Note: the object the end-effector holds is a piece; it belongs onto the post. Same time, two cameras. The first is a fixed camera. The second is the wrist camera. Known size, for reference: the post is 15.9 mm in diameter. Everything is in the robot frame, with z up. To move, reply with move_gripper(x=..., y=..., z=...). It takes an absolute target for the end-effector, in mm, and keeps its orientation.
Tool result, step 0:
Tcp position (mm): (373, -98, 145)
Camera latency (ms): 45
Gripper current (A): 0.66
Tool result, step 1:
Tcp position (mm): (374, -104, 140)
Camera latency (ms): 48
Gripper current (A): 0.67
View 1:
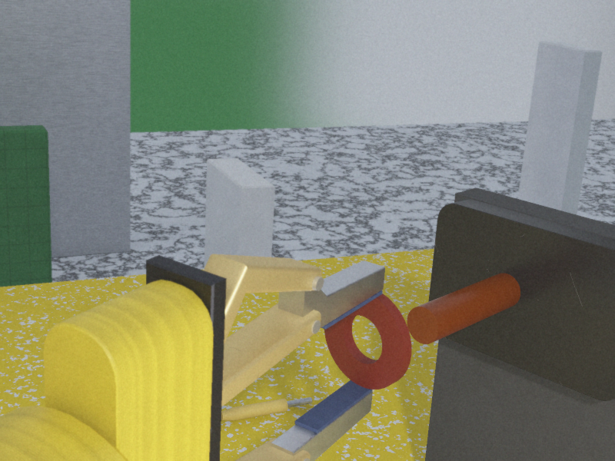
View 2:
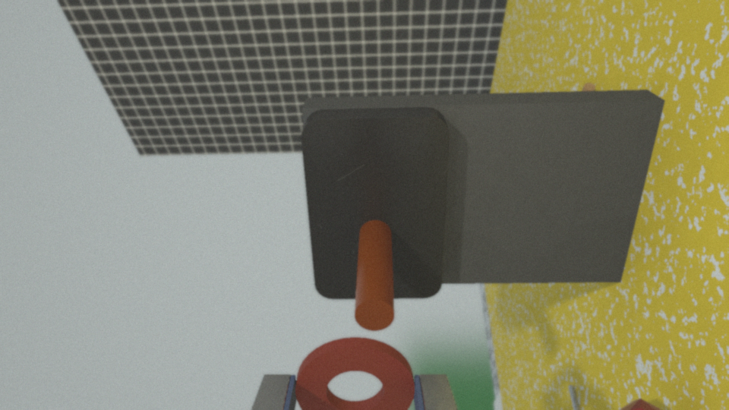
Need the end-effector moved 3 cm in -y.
move_gripper(x=374, y=-134, z=140)

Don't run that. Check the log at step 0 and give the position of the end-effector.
(373, -98, 145)
